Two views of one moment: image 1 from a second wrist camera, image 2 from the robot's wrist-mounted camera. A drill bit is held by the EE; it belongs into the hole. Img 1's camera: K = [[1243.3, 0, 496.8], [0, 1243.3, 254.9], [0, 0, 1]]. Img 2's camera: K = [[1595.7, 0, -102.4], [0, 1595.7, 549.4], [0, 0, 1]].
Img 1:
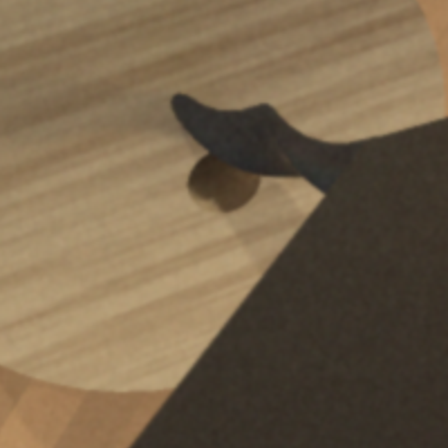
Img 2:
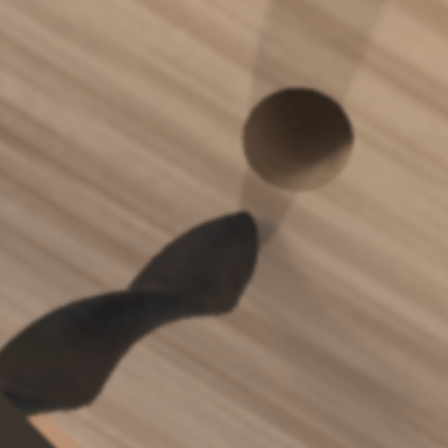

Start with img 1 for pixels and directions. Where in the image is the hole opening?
(224, 181)
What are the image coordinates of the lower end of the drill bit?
(194, 118)
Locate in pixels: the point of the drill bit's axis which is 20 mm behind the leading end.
(280, 145)
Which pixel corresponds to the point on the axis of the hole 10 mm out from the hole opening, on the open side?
(245, 216)
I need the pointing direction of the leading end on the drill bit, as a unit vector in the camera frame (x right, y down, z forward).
[-0.70, -0.24, 0.67]
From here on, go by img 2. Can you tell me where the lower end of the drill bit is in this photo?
(240, 252)
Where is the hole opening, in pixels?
(297, 140)
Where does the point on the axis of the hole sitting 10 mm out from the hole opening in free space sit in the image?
(280, 182)
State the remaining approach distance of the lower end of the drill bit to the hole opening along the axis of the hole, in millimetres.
1.9 mm
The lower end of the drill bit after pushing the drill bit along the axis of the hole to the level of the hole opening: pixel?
(243, 244)
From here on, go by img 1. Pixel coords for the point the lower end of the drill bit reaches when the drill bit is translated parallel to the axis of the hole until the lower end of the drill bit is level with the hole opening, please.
(190, 111)
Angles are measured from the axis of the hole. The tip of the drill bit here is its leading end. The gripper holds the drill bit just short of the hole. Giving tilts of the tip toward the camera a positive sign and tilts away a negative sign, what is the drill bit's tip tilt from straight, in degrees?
-5°
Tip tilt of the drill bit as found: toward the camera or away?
As found, the tip is tilted 5° away from the camera.
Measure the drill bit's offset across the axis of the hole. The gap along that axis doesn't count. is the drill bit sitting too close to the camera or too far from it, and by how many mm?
too close to the camera, 12.4 mm
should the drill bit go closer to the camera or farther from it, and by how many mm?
farther from the camera, 12.4 mm
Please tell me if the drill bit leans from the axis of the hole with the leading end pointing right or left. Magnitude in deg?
22 degrees left
